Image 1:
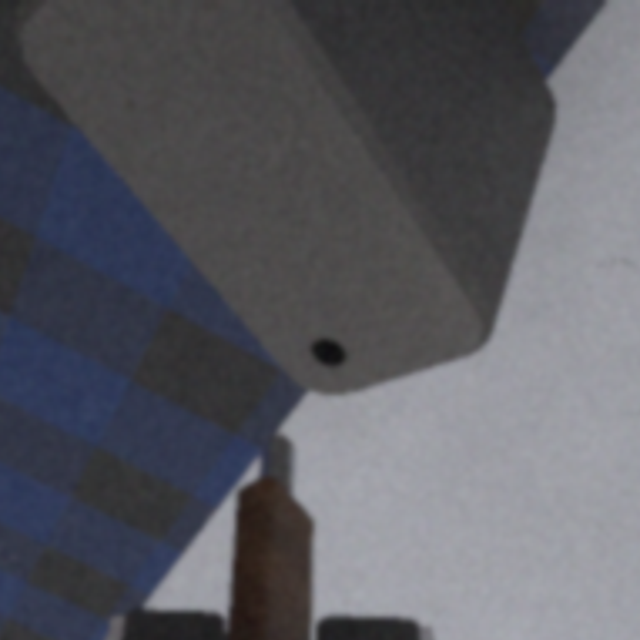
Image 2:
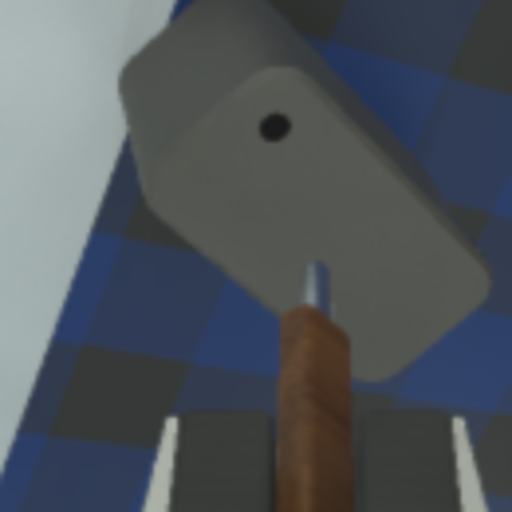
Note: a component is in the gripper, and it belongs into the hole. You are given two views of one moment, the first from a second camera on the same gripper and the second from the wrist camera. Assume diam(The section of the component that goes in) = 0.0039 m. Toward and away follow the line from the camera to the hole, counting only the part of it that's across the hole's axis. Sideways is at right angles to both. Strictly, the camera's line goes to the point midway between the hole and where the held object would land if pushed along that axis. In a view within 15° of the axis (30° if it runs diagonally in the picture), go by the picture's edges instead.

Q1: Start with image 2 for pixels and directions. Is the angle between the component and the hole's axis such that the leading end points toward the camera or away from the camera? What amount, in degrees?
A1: Toward, 6°

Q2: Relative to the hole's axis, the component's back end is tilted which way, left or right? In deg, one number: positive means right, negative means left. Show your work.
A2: Leading end at [315, 266]
30 mm back along its center line: [315, 481]
If it were straight, that would be at [391, 434]
The difference has a component of 90.5 px left
At about 10.01 px/mm, that's 90.5 / 10.01 = 9.0 mm
Its back end leans asin(9.0 / 30) = 17° that way, so its leading end points right
So: -17

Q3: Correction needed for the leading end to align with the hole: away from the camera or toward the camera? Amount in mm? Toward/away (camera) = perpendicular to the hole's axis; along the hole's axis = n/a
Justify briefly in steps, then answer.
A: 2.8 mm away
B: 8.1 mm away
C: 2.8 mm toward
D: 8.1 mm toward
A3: Image 2: leading end at [315, 266], hole at [274, 127]
Image 1: leading end at [278, 442], hole at [328, 352]
Let g be the gap along the axis, d the offset away from image 2's camera, and s the offset to the right in image 2
s ≈ -2.9 mm
In image 2 it looks 17.3 mm out along the axis: 0.5 g + 0.86 d + 0.02 s = 17.3
In image 1 it looks 10.0 mm out along the axis: 0.75 g - 0.56 d + 0.34 s = 10.0
Solving: g = 20.7 mm, d = 8.1 mm
So: D
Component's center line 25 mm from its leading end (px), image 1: [270, 621]
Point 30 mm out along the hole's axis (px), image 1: [253, 560]
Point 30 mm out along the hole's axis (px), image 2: [334, 249]
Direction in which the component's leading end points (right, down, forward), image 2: [0.00, -0.63, 0.78]
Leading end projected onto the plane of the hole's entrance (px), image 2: [277, 182]
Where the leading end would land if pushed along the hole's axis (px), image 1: [331, 297]
